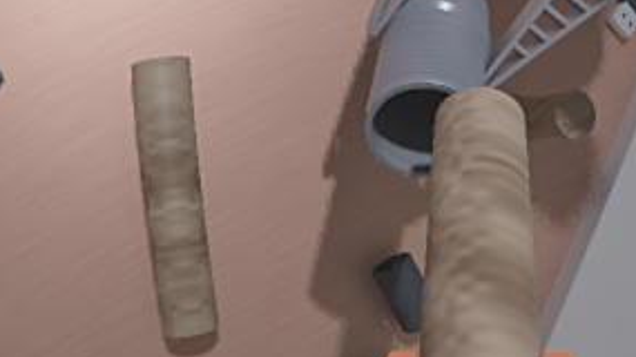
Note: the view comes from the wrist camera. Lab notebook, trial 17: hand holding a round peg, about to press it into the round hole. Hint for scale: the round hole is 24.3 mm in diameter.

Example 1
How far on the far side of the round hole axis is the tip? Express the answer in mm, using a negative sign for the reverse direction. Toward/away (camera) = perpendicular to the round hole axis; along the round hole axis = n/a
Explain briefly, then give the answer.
Tip at (479, 123), round hole at (424, 132)
Gap along the axis ≈ 5.6 mm
Pushed straight in, it lands at (479, 109)
Its miss has a component of 25.1 px toward the camera
Scale that way ≈ 3.61 px/mm
Offset = 25.1 / 3.61 = 7.0 mm
=> -7.0

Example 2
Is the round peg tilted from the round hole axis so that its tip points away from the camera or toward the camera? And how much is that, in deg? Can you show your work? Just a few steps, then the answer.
Tip at (479, 123)
50 mm back along its center line: (479, 305)
If it were straight, that would be at (480, 296)
The difference has a component of 9.4 px away from the camera
At about 3.93 px/mm, that's 9.4 / 3.93 = 2.4 mm
Its rear end leans asin(2.4 / 50) = 3° that way, so its tip points toward the camera
=> Toward, 3 degrees

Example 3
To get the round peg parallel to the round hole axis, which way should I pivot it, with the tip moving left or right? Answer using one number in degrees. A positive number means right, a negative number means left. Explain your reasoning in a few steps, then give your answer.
Tip at (479, 123)
50 mm back along its center line: (479, 305)
If it were straight, that would be at (480, 296)
The difference has a component of 0.1 px right
At about 5.96 px/mm, that's 0.1 / 5.96 = 0.0 mm
Its rear end leans asin(0.0 / 50) = 0° that way
=> 0

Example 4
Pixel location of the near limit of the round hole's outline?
(425, 87)

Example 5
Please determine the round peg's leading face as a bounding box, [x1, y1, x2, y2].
[434, 87, 524, 157]

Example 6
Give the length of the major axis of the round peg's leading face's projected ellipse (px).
90 px

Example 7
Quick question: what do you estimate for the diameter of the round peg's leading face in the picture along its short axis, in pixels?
70 px

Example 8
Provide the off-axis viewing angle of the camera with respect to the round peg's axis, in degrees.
37 degrees

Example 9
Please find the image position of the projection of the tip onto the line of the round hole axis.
(422, 146)
